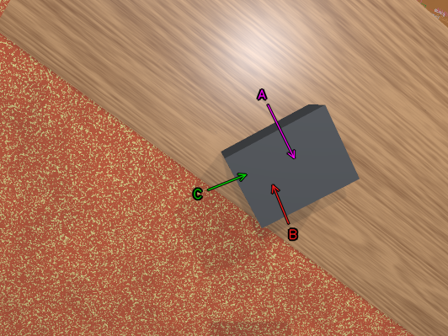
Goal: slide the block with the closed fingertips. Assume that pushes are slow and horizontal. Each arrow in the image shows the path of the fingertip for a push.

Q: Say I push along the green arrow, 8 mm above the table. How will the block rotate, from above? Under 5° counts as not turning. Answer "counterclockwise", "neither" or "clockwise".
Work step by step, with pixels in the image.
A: The push goes from [208, 190] to [245, 174].
In the image, it goes mostly right.
The center of mass is at [286, 164]. Projected to the push's height, it's at [282, 162].
The push's line passes through the center of mass.
Pushing right, through the center of mass, slides it with almost no turn.
Answer: neither
